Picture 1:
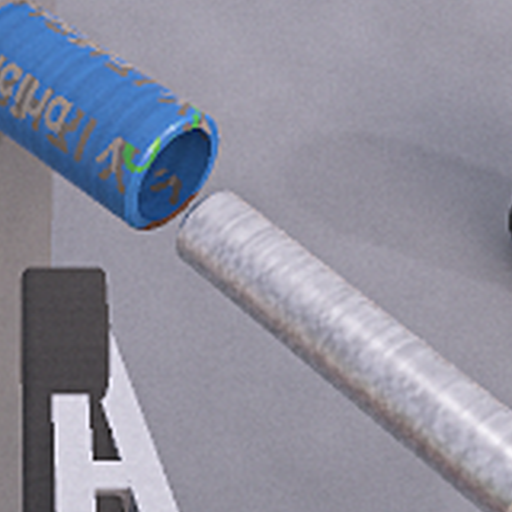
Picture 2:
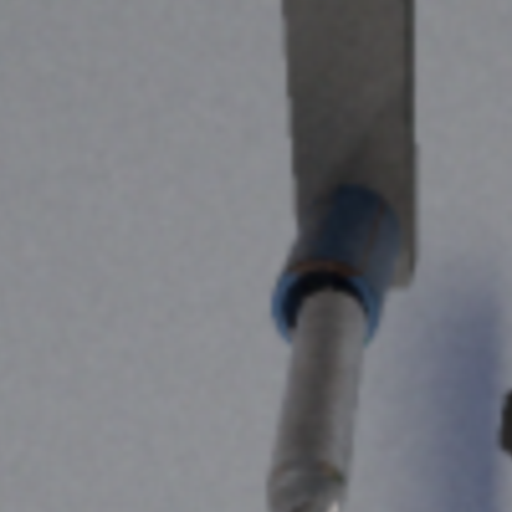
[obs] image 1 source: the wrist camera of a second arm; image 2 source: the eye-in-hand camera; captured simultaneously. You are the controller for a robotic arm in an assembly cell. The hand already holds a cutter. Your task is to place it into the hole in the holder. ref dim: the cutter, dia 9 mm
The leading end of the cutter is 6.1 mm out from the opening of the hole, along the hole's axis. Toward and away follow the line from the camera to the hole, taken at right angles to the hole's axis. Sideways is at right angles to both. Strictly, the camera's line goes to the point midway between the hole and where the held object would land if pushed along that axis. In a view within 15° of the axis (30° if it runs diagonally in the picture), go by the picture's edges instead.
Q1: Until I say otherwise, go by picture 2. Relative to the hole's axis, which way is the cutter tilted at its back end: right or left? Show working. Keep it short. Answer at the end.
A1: Leading end at [332, 320]
30 mm back along its center line: [316, 427]
If it were straight, that would be at [296, 426]
The difference has a component of 19.4 px right
At about 8.69 px/mm, that's 19.4 / 8.69 = 2.2 mm
Its back end leans asin(2.2 / 30) = 4° that way, so its leading end points left
Answer: Right

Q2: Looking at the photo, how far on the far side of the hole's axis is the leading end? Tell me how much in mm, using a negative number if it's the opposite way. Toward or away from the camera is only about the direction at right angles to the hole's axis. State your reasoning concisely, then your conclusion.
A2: Picture 2: leading end at [332, 320], hole at [324, 311]
Picture 1: leading end at [202, 221], hole at [174, 175]
Let g be the gap along the axis, d the offset away from picture 2's camera, and s the offset to the right in picture 2
s ≈ 1.3 mm
In picture 2 it looks 0.7 mm out along the axis: 0.42 g + 0.91 d - 0.01 s = 0.7
In picture 1 it looks 5.3 mm out along the axis: 0.88 g - 0.23 d - 0.42 s = 5.3
Solving: g = 6.1 mm, d = -2.0 mm
Answer: -2.0
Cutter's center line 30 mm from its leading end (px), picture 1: [411, 391]
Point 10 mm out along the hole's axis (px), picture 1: [242, 222]
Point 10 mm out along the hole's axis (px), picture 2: [313, 343]
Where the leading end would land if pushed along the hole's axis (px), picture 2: [338, 301]
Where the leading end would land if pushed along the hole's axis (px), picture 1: [161, 193]
